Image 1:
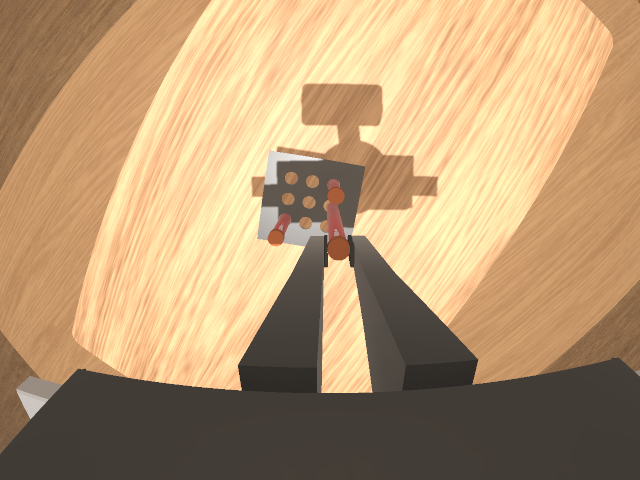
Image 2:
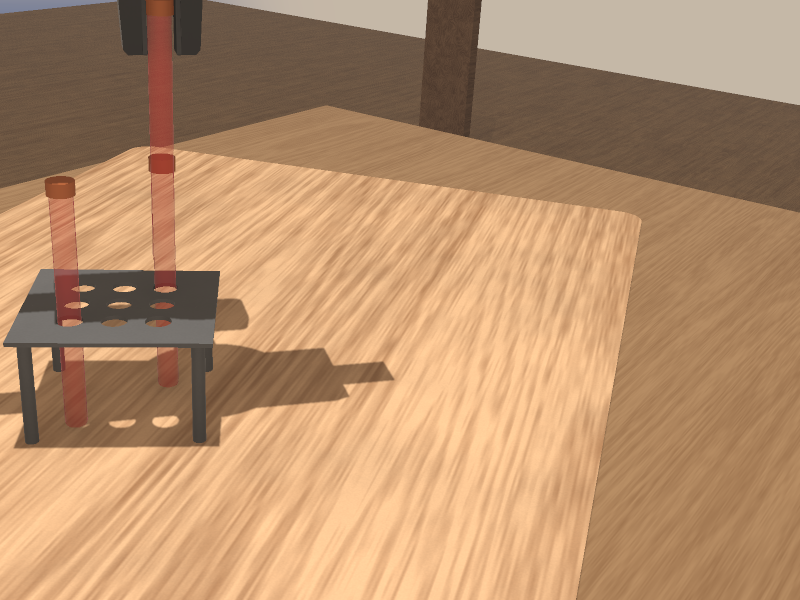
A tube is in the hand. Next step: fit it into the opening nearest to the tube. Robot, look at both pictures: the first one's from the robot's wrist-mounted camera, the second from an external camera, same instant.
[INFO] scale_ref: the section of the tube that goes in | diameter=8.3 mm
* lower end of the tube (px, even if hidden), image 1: (332, 207)
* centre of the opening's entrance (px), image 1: (330, 206)
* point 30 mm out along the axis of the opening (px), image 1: (330, 214)
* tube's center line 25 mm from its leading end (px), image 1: (333, 215)
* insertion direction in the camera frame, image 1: [0.01, -0.27, 0.96]
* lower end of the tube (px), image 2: (164, 260)
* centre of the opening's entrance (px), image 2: (162, 303)
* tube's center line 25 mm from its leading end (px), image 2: (162, 197)
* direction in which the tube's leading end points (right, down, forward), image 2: [-0.07, 0.91, 0.40]
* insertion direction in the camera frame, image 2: [-0.06, 0.91, 0.40]
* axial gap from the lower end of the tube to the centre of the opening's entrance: 17 mm
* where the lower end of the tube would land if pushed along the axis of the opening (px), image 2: (165, 301)
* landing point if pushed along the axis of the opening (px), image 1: (331, 203)
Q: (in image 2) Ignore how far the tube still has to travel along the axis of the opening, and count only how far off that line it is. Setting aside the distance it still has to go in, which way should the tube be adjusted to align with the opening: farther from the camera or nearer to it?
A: Nearer
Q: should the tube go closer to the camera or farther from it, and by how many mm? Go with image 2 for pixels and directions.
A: closer to the camera, 2 mm
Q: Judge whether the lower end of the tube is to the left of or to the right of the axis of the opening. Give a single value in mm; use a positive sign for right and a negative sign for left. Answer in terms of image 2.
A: 1
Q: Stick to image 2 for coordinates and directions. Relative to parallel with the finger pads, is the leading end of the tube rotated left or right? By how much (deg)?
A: left, 1°
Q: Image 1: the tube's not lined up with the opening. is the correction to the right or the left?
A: to the left
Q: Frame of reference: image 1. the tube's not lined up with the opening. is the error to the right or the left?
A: to the right
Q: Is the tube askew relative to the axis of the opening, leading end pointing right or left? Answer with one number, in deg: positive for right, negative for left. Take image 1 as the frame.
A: 0
